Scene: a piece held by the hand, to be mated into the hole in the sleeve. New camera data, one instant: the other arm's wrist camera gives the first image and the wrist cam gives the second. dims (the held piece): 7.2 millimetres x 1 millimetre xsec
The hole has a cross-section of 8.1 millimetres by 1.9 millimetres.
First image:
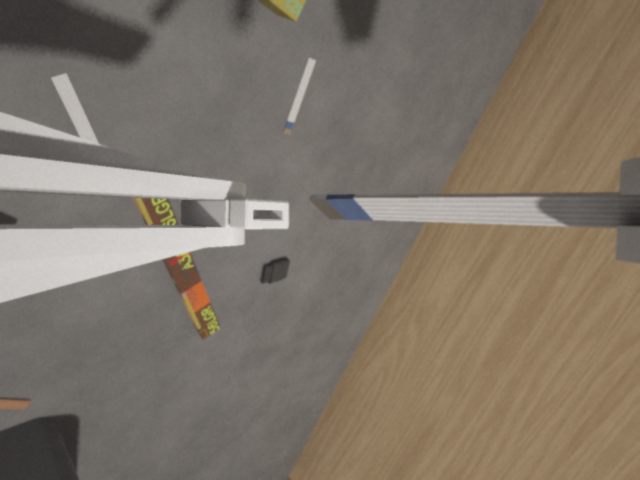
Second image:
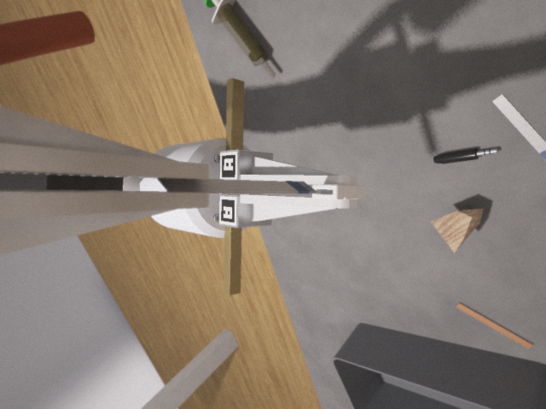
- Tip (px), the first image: (320, 207)
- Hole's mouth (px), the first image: (269, 214)
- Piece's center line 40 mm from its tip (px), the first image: (560, 210)
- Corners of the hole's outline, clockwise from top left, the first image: (254, 209), (283, 210), (283, 219), (254, 219)
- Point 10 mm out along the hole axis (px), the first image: (306, 215)
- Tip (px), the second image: (309, 187)
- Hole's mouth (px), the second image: (323, 191)
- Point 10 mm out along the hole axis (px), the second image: (308, 191)
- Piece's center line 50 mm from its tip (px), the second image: (190, 185)
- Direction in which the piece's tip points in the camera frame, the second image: [0.71, -0.02, 0.70]
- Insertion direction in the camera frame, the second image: [0.70, -0.02, 0.72]
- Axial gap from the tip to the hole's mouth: 11.7 mm
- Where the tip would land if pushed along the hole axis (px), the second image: (328, 187)
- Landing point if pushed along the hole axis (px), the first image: (276, 207)

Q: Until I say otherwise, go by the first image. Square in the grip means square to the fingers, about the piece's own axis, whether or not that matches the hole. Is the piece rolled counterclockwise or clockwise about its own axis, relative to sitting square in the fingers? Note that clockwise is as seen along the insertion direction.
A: Clockwise

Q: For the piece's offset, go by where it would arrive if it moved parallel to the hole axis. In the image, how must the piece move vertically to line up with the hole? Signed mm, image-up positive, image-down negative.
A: -1.6 mm

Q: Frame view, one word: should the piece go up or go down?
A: down

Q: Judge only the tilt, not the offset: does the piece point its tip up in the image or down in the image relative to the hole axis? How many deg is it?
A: 0°

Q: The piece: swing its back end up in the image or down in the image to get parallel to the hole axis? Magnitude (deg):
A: 0°

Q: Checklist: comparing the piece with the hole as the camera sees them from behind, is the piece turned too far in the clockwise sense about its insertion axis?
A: Yes

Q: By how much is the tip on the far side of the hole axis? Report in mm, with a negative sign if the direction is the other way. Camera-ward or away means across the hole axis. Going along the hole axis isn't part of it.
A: 2.1
